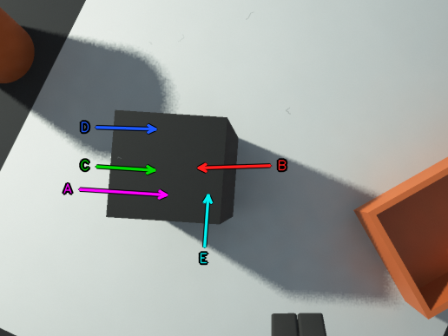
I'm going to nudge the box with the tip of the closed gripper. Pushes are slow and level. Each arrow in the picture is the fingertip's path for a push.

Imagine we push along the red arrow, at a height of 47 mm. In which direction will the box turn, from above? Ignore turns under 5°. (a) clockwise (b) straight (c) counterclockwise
b
